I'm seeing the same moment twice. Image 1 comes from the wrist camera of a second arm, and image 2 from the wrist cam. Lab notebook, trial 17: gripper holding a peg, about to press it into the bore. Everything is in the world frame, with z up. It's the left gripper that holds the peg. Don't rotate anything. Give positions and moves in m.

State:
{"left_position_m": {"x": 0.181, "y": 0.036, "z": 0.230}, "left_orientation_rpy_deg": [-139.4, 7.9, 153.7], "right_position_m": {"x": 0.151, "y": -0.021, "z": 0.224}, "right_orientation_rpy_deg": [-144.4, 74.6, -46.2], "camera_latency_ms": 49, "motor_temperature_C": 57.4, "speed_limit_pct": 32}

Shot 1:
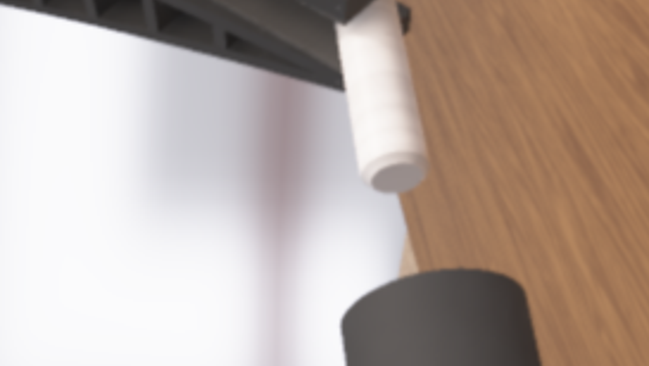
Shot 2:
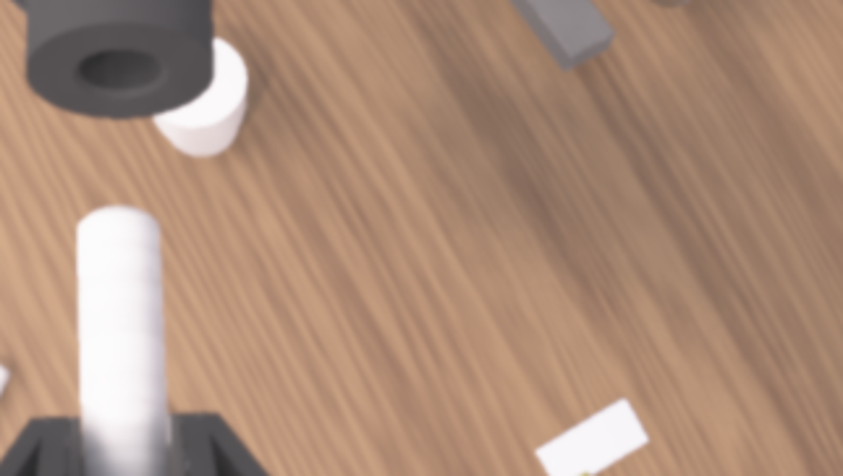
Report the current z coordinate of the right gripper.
0.224 m
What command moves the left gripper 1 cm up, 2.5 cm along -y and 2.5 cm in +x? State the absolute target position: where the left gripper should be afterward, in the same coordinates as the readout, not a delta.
{"x": 0.206, "y": 0.011, "z": 0.240}
